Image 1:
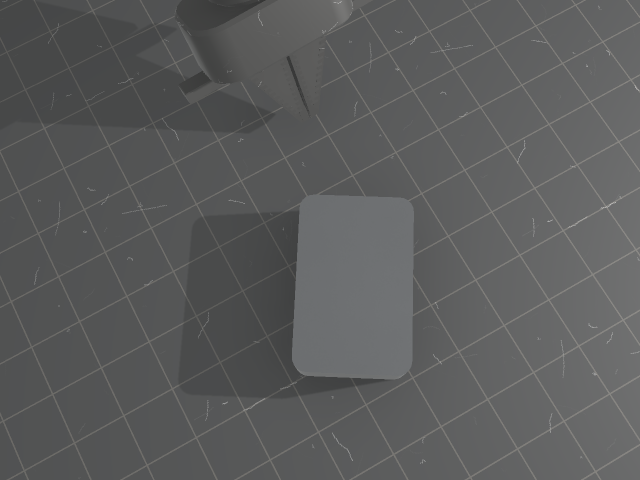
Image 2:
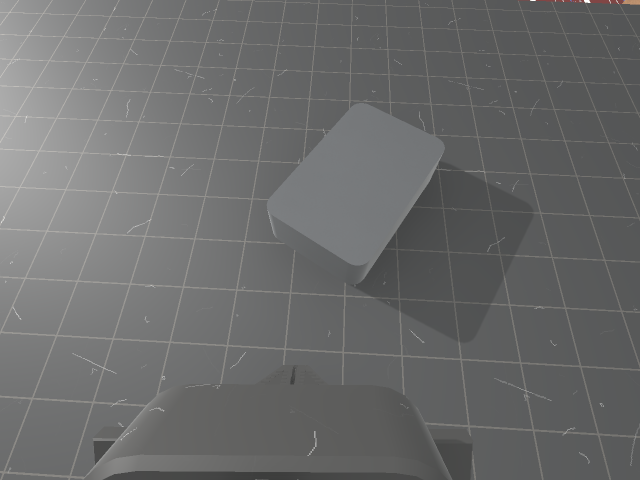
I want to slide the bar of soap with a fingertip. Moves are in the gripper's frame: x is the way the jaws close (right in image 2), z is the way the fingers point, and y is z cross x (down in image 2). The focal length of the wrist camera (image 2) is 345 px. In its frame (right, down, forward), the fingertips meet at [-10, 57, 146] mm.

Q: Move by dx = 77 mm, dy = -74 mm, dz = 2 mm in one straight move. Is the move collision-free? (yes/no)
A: yes

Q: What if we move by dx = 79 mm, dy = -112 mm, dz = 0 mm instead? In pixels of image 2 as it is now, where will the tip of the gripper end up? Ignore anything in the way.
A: [496, 101]
